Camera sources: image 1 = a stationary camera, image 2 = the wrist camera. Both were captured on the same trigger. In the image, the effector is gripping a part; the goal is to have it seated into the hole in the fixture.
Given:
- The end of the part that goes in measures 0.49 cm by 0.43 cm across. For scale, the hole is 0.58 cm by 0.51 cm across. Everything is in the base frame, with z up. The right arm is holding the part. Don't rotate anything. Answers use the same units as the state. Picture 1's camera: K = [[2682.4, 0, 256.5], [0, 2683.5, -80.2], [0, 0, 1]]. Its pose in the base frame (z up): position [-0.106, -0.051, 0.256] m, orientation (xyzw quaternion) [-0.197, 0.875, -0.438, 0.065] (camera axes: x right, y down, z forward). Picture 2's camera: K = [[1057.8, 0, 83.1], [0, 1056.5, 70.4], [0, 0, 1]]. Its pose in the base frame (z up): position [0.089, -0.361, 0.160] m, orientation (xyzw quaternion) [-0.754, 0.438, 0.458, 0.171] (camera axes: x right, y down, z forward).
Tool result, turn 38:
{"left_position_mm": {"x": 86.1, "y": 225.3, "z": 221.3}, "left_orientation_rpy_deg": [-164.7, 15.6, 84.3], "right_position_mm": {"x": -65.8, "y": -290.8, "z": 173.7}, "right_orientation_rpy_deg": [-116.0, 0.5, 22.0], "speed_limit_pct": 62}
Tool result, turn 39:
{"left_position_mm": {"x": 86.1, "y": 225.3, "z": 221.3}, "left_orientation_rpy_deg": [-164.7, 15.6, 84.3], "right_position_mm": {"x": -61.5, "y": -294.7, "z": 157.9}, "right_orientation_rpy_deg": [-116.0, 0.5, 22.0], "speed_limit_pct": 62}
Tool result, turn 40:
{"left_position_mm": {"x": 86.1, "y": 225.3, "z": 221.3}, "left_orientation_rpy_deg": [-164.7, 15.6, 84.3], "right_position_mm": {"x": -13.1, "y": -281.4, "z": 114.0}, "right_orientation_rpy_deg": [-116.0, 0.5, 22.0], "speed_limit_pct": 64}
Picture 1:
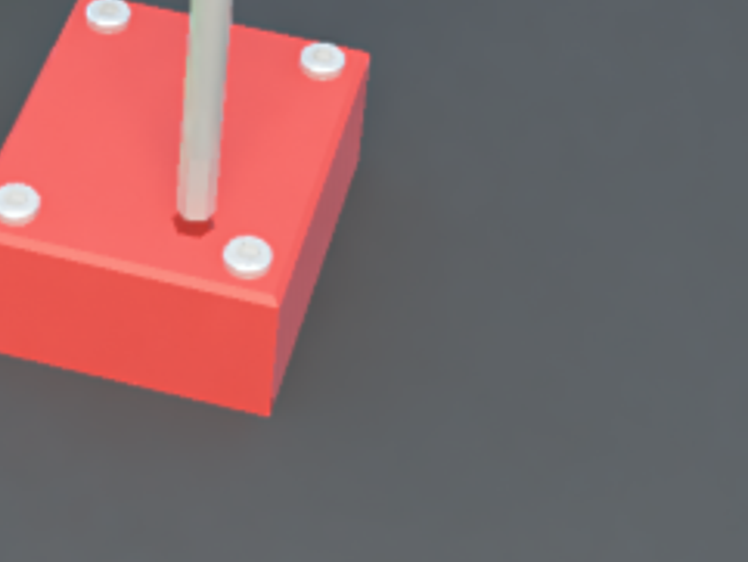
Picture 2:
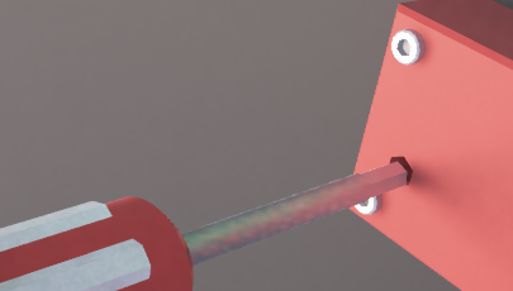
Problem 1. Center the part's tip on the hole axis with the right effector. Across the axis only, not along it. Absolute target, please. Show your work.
Now at {"x": -13.1, "y": -281.4, "z": 114.0}
Move by {"x": -0.1, "y": 0.7, "z": 0.0}
x: -13.1 - 0.1 = -13.2
y: -281.4 + 0.7 = -280.7
z: 114.0 + 0.0 = 114.0
Answer: {"x": -13.2, "y": -280.7, "z": 114.0}

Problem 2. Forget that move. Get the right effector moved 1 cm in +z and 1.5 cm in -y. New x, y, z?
{"x": -13.1, "y": -296.4, "z": 124.0}
